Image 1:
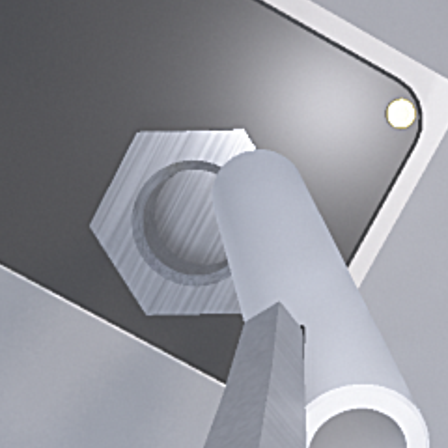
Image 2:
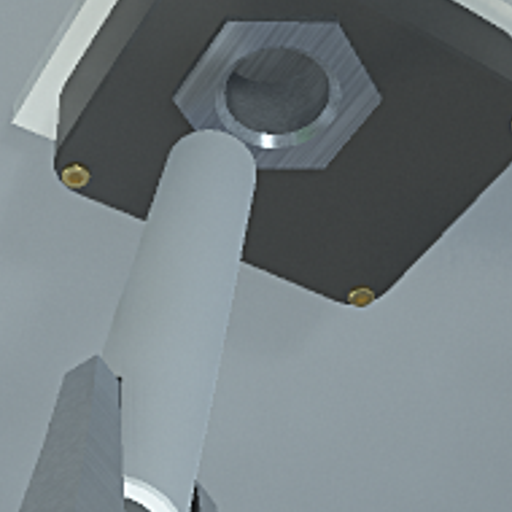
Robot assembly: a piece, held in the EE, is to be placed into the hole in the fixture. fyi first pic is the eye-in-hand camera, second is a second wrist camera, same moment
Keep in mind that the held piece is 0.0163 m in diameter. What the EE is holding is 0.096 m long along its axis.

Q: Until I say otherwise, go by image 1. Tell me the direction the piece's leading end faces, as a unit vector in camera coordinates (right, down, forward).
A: [-0.16, -0.42, 0.89]
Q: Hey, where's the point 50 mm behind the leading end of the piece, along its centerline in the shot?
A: (298, 299)
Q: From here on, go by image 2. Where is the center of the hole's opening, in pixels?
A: (278, 98)
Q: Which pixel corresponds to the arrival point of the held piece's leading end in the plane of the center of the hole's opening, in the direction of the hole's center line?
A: (208, 124)
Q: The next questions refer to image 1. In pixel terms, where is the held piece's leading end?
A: (258, 195)
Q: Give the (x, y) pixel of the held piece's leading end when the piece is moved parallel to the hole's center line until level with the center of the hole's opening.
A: (262, 189)
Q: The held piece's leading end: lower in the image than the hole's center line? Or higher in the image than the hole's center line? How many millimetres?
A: higher, 6.3 mm
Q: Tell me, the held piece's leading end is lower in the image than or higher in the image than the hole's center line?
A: higher
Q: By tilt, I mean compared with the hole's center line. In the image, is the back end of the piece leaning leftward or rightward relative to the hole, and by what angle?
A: Rightward, 9°
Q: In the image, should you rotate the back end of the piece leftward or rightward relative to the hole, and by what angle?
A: Leftward, 9°
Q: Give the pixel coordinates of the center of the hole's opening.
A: (194, 223)
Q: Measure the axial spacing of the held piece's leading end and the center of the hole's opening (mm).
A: 14.1 mm
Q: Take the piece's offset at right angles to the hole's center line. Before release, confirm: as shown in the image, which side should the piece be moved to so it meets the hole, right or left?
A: Left
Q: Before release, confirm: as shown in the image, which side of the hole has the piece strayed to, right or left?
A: Right
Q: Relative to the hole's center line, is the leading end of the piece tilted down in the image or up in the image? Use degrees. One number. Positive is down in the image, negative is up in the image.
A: -13
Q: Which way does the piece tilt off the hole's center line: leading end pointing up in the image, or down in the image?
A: up
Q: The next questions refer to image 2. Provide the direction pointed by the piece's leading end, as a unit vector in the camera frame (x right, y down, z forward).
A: [0.16, -0.61, 0.78]
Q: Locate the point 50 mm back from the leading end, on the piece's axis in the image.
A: (171, 318)
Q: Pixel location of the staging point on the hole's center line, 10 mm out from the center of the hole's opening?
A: (282, 130)
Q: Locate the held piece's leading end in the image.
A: (211, 171)
